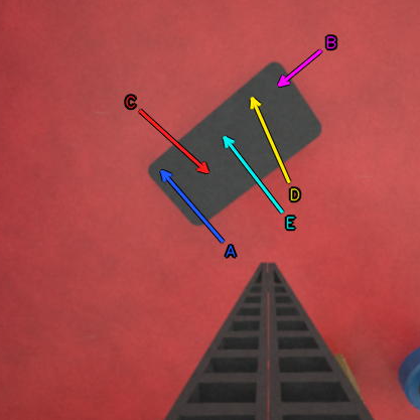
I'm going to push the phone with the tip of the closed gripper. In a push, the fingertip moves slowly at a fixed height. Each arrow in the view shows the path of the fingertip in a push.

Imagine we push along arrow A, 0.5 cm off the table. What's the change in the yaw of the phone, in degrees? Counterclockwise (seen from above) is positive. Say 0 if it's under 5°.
-33
